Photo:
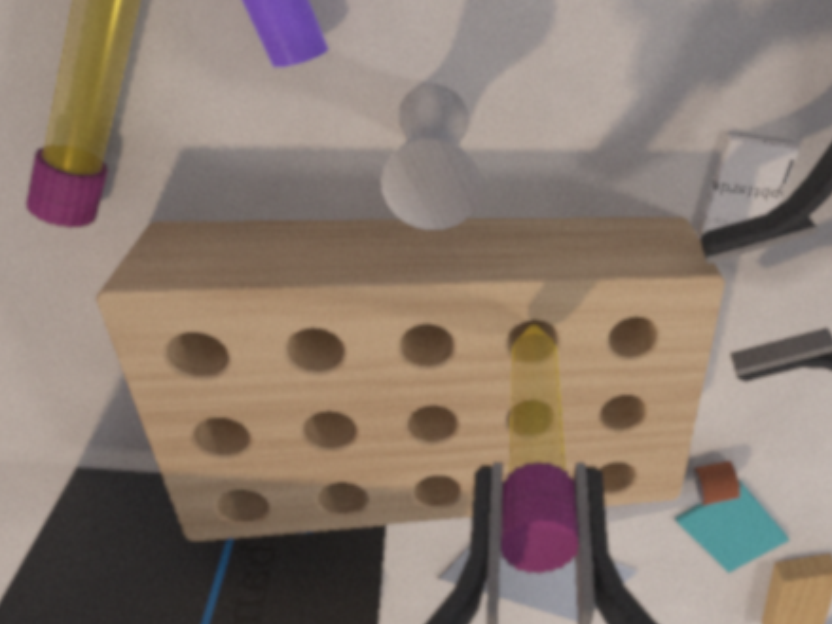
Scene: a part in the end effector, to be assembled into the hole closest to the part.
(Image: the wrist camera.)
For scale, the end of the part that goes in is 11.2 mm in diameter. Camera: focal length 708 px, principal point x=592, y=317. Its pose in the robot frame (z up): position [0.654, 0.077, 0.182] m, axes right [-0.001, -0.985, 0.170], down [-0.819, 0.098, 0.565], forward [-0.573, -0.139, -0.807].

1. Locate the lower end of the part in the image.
x=534, y=329
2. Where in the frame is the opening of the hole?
x=533, y=342
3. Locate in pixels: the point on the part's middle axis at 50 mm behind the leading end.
x=537, y=470
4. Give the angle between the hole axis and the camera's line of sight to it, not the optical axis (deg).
37°
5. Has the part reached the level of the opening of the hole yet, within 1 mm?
Yes
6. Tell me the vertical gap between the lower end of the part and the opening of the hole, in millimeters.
0.3 mm
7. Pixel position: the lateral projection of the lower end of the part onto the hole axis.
x=533, y=343
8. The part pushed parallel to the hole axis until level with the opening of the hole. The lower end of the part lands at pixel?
x=533, y=329
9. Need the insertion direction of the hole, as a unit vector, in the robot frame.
[0.00, 0.00, -1.00]
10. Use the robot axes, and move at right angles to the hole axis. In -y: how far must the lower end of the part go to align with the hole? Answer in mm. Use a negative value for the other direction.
-0.4
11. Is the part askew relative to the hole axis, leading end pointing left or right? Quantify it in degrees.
Right, 5°
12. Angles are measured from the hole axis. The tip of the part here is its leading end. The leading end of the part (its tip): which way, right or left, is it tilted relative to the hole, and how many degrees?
Right, 5°
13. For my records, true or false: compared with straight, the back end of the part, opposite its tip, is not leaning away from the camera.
True
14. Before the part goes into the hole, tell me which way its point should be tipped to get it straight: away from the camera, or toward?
Toward
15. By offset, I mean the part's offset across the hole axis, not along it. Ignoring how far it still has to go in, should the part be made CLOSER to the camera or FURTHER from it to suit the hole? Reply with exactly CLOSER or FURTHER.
FURTHER
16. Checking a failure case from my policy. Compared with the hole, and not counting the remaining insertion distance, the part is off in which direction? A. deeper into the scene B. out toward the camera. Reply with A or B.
B
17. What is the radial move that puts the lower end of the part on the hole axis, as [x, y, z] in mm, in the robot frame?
[-4.4, 0.4, 0.0]
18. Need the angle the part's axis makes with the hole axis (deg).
5°
